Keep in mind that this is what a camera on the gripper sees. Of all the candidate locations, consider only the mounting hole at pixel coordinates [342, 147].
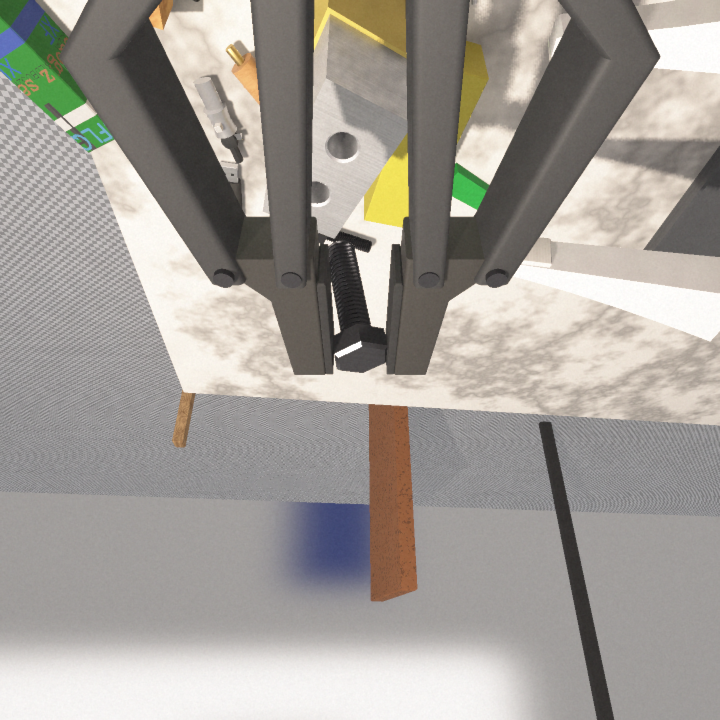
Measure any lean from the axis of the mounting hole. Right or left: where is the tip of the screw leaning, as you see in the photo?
left
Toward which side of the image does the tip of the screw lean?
Left
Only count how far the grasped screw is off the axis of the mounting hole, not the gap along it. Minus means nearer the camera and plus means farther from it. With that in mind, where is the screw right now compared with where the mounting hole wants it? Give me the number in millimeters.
+9 mm
